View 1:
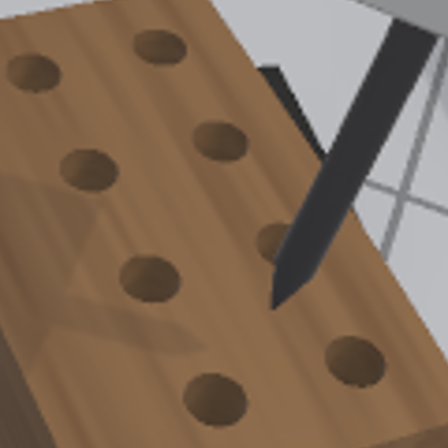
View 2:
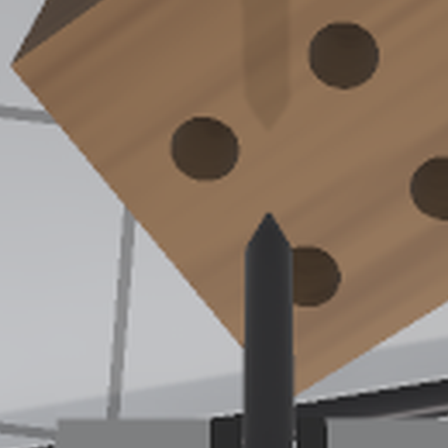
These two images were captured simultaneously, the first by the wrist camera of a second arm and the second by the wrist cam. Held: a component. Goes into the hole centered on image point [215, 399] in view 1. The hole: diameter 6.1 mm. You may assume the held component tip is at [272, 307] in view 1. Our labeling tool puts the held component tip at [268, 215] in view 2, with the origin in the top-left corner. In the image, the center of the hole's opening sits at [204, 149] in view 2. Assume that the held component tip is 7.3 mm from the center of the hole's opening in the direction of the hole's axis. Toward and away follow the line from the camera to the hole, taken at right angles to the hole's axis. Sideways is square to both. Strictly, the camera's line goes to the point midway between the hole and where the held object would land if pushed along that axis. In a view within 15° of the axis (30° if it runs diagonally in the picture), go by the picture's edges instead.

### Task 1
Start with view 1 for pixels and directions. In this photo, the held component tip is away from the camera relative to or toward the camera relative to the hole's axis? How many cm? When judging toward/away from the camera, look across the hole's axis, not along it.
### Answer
Away, 0.63 cm
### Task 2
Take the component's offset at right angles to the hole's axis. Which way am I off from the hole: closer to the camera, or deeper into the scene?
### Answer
Deeper into the scene.
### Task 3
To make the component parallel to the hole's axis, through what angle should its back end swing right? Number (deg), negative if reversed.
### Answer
-8
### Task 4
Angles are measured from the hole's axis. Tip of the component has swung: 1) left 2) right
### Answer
1
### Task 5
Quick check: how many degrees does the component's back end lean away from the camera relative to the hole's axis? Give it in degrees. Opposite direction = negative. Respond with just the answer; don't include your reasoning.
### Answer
+5
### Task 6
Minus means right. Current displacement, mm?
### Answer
-2.5 mm
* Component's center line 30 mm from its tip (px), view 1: [400, 60]
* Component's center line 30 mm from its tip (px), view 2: [268, 432]
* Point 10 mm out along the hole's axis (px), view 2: [191, 195]
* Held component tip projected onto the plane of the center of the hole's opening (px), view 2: [275, 180]
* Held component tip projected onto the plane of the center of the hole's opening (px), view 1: [257, 357]
